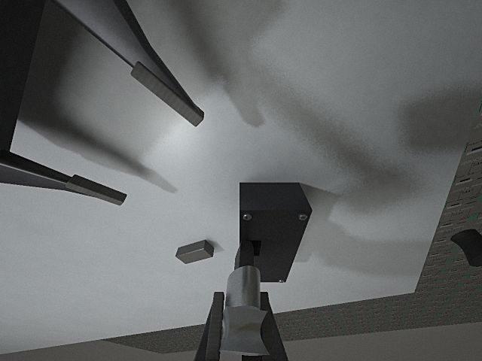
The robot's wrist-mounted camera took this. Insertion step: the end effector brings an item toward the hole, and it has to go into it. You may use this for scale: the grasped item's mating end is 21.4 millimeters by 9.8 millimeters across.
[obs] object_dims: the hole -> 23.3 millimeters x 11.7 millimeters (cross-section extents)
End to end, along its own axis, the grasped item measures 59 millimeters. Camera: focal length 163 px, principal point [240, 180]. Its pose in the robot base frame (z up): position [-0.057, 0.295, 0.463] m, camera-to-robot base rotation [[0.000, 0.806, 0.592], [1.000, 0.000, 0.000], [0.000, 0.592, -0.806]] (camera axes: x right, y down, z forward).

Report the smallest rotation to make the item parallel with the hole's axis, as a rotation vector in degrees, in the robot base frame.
[-3, -5, 0]

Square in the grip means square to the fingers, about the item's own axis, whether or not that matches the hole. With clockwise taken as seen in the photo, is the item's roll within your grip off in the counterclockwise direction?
No

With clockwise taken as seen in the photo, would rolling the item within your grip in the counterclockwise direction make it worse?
No

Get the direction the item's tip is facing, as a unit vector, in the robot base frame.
[-0.09, 0.06, -0.99]

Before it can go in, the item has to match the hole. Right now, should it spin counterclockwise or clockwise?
counterclockwise

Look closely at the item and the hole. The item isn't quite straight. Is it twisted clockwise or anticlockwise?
clockwise

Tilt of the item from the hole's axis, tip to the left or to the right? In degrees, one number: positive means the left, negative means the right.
-4

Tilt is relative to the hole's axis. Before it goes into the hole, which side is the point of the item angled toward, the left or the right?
It's angled toward the right.

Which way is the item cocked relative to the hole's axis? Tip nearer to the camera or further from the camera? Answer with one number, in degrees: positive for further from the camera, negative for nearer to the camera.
-5

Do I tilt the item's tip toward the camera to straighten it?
No.

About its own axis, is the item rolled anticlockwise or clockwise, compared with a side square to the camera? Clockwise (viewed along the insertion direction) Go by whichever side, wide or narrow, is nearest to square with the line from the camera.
clockwise

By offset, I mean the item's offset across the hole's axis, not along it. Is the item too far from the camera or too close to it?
Too close to the camera, by 10.4 mm.

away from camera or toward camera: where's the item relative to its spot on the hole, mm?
toward camera, 10.4 mm

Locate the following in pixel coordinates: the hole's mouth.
[253, 248]

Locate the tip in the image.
[244, 245]

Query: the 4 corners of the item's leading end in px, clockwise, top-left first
[241, 239], [250, 241], [246, 250], [238, 248]

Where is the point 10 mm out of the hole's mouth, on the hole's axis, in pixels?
[254, 260]

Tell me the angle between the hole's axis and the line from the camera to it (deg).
59

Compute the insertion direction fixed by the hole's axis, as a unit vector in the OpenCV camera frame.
[0.00, -0.59, 0.81]

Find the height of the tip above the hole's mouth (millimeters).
2.8

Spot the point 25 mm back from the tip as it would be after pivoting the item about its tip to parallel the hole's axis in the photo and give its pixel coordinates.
[244, 279]

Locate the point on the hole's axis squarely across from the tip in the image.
[253, 252]

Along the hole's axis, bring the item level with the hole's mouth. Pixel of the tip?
[244, 242]

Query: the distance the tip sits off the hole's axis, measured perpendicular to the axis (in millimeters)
12.7
